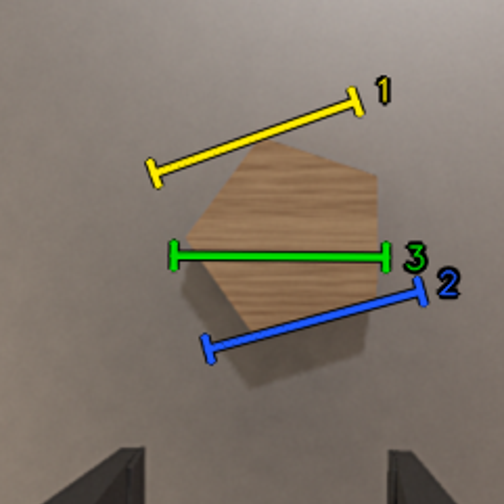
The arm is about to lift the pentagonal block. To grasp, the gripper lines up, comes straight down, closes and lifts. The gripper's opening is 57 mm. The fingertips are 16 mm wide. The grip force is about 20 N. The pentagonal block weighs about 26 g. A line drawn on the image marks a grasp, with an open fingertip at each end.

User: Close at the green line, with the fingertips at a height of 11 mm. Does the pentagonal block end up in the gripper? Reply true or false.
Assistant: true
